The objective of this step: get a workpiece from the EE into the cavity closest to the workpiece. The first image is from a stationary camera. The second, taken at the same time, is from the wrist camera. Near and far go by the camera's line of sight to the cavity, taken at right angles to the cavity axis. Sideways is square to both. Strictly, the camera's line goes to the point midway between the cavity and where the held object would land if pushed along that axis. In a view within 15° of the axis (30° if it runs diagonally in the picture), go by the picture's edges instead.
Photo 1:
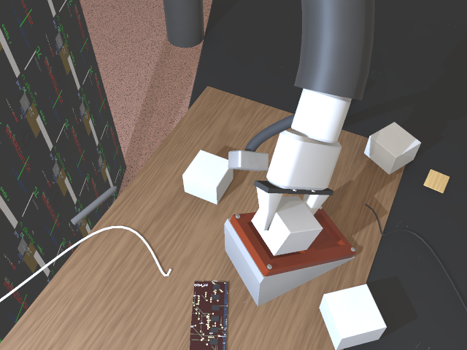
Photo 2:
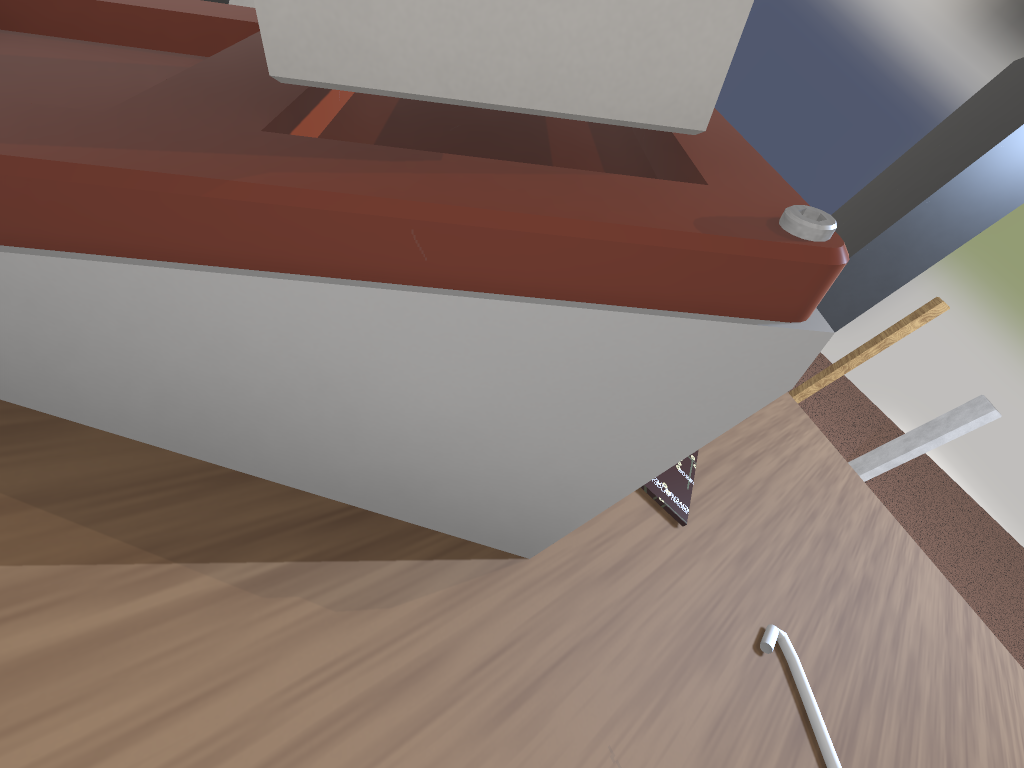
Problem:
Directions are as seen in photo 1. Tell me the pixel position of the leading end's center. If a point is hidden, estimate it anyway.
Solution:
[278, 235]
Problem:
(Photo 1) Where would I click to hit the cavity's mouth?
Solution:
[276, 237]
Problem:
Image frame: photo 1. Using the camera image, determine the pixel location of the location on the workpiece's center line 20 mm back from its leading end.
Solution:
[286, 224]
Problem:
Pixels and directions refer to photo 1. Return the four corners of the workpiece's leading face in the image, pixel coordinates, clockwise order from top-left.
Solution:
[251, 221], [283, 217], [305, 249], [273, 255]
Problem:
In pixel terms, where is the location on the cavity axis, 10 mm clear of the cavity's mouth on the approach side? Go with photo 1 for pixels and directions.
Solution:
[279, 232]
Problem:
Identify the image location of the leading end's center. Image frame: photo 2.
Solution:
[499, 61]
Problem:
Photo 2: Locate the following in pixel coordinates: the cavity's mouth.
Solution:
[497, 95]
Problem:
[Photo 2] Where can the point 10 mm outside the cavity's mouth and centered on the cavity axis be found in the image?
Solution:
[504, 22]
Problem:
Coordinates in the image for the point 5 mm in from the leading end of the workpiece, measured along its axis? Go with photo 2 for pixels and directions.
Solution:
[502, 23]
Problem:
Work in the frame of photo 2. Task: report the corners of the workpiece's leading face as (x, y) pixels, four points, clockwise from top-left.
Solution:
[281, 82], [370, 12], [627, 48], [694, 135]
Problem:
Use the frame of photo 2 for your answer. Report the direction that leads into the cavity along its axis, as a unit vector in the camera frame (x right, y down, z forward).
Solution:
[-0.12, 0.70, 0.70]
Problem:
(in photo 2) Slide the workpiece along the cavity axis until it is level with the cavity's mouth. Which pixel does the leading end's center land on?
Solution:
[496, 92]
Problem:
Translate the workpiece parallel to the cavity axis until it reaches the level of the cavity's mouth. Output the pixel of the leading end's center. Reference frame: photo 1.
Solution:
[276, 238]
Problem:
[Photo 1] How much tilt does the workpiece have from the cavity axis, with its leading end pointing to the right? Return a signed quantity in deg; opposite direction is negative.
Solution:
0
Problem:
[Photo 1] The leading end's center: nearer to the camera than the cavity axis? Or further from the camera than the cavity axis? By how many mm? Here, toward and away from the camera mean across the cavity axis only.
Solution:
0.4 mm nearer
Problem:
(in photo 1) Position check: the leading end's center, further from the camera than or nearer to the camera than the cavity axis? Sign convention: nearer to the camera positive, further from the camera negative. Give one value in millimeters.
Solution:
0.4
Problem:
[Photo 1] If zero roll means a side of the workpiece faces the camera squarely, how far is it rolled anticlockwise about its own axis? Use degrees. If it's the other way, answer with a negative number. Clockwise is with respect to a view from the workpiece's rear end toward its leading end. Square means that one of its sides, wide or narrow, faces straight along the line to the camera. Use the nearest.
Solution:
-32
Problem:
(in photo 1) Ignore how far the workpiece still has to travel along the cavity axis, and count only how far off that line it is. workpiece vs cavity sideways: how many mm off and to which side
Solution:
1.2 mm, right
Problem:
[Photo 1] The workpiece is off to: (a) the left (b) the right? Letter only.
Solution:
b
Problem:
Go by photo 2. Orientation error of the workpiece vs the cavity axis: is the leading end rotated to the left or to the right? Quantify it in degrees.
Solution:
0°
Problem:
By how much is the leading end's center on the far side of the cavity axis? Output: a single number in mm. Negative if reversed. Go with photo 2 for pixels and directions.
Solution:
1.2
